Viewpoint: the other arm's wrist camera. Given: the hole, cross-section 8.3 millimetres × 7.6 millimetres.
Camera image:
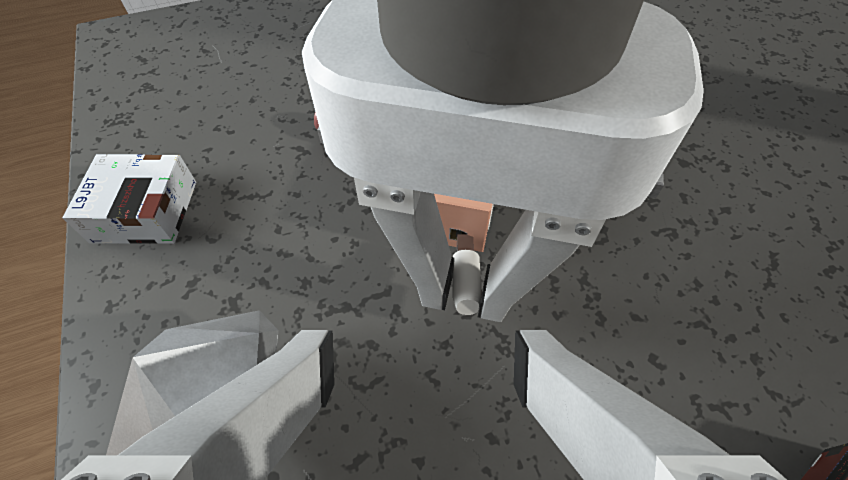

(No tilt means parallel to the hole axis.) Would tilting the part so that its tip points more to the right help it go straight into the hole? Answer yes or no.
yes

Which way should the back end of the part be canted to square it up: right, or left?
It should be canted left.

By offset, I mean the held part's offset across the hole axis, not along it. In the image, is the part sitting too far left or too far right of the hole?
Right

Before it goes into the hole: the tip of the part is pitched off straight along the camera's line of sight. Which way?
Away from the lens
